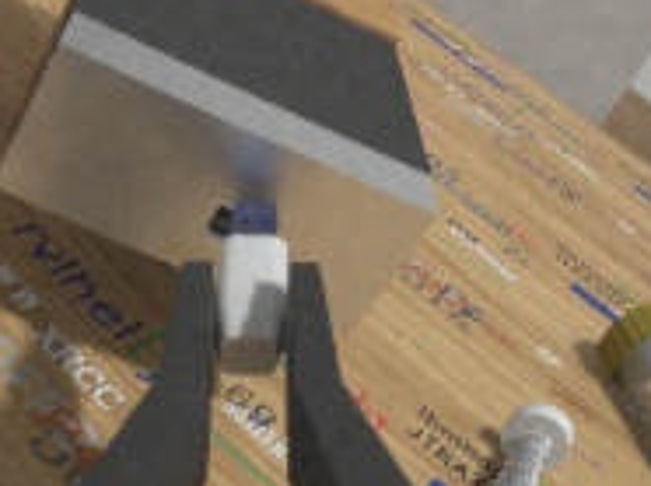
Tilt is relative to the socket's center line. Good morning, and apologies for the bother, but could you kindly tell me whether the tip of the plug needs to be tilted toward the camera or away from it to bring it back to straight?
Away
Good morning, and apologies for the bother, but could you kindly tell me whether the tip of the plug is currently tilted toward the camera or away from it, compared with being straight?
Toward
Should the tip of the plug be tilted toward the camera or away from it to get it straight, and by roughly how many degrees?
Away from the camera, 6°
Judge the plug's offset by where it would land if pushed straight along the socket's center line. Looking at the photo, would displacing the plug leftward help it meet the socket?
Yes
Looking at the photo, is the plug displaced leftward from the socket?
No
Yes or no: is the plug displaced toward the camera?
Yes
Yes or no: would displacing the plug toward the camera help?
No
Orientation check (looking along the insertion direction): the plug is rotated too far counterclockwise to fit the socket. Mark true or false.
True
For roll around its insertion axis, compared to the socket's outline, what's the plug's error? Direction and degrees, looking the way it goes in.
Counterclockwise 27°
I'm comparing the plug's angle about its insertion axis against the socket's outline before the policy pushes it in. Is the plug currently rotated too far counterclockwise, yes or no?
Yes.
